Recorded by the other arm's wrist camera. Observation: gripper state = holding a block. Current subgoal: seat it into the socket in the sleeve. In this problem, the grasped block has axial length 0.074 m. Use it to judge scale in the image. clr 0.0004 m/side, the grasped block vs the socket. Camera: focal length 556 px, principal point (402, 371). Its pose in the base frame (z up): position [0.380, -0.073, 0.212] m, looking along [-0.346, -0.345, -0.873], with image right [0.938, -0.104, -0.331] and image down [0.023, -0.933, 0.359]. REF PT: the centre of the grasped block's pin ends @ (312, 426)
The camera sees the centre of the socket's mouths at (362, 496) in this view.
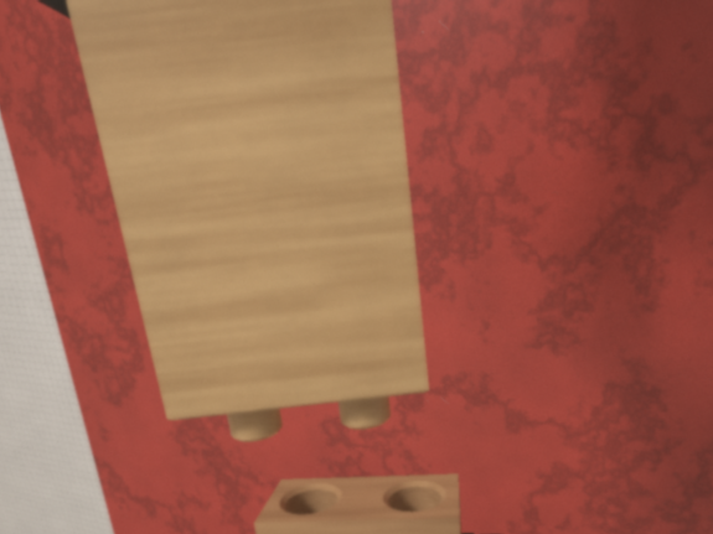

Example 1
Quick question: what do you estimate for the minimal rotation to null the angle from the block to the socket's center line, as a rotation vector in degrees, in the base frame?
[-1, 0, -1]

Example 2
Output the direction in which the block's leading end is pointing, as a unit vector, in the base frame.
[0.02, -1.00, 0.06]

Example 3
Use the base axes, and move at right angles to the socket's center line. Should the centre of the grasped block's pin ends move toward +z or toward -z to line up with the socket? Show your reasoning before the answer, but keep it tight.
Move to the right ≈ 6.6 mm, along [0.87, -0.04, -0.49]
Move further from the camera ≈ -1.3 mm, along [-0.49, -0.07, -0.87]
z: 6.6 × -0.49 + -1.3 × -0.87 = -2.1 mm
=> -z

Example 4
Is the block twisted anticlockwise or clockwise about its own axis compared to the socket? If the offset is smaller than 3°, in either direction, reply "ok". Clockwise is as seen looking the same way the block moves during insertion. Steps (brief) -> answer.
Across its leading end, its midline runs from (233, 435) to (390, 418)
Matched to the socket, that would run from (236, 432) to (389, 421)
So it's rolled about 7° anticlockwise
=> Anticlockwise

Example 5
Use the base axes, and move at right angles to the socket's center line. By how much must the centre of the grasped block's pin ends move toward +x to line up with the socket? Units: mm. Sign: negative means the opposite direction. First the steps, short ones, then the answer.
Move to the right ≈ 6.6 mm, along [0.87, -0.04, -0.49]
Move further from the camera ≈ -1.3 mm, along [-0.49, -0.07, -0.87]
x: 6.6 × 0.87 + -1.3 × -0.49 = 6.4 mm
=> 6.4

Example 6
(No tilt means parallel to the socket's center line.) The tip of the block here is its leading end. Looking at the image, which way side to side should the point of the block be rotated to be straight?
Left

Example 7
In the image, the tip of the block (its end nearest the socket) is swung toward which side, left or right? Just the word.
right

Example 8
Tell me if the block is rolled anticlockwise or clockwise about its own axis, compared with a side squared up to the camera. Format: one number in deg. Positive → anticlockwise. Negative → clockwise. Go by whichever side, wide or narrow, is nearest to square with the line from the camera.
-10

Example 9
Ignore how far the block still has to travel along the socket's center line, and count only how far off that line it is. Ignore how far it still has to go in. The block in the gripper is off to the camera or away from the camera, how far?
Away from the camera, 1.3 mm.

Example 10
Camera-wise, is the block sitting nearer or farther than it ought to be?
farther

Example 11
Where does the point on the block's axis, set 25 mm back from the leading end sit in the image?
(286, 269)

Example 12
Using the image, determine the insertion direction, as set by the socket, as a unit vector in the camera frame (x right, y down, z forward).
[0.08, 0.96, 0.28]

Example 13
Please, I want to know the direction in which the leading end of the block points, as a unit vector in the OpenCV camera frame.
[0.10, 0.95, 0.28]

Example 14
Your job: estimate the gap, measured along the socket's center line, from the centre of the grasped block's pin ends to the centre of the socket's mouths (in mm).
12.9

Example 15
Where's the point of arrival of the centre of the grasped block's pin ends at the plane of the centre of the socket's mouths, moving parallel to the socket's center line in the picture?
(321, 499)
